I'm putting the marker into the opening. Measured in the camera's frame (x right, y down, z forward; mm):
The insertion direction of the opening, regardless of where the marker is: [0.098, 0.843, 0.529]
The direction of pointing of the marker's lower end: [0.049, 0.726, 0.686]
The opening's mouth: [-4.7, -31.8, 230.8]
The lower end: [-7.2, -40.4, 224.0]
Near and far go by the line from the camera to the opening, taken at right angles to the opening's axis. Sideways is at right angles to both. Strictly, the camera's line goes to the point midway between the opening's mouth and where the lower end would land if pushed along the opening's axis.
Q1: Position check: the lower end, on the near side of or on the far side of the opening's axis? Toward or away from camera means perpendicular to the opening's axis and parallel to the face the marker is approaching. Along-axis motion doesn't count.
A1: near side

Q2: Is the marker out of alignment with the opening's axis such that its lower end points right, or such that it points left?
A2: left

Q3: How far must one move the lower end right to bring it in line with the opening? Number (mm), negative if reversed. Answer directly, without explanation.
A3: 1.5

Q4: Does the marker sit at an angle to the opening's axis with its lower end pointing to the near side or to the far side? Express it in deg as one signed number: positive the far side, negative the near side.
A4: 11.4
